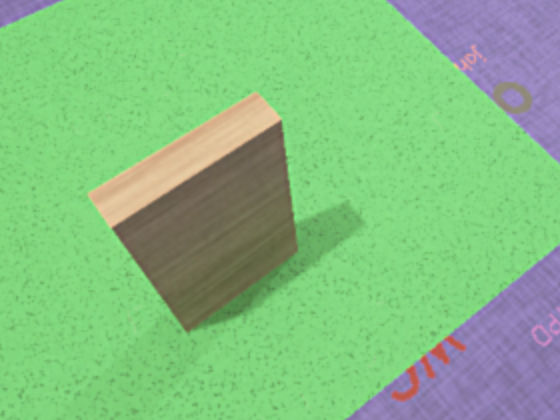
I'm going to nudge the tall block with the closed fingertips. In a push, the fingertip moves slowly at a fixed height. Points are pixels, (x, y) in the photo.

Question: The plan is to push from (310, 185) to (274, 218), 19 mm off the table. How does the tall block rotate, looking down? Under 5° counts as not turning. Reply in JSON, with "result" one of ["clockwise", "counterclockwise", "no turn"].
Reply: {"result": "no turn"}
